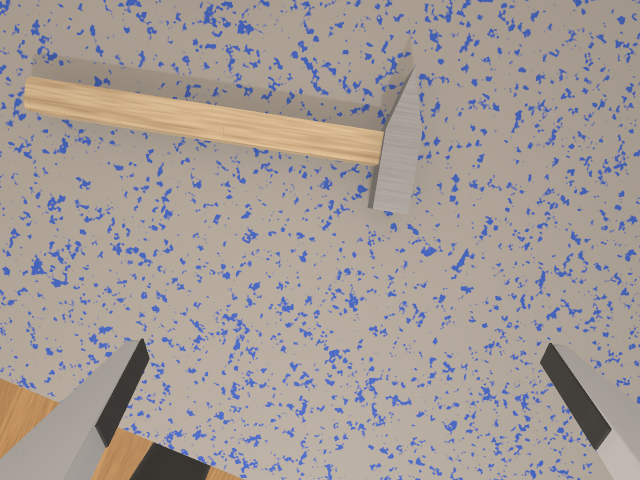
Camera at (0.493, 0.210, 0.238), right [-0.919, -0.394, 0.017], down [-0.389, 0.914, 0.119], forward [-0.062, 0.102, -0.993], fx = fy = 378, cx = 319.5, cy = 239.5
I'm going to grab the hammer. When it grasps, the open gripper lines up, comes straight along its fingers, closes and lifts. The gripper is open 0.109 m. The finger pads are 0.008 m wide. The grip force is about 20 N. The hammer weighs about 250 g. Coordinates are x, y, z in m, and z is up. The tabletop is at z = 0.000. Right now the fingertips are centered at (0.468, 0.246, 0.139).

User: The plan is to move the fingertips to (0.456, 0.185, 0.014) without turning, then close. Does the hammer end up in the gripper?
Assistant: Yes.

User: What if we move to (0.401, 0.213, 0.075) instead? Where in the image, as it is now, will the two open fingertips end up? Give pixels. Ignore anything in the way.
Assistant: (379, 279) and (621, 282)

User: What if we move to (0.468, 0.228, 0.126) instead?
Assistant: (186, 277) and (544, 282)
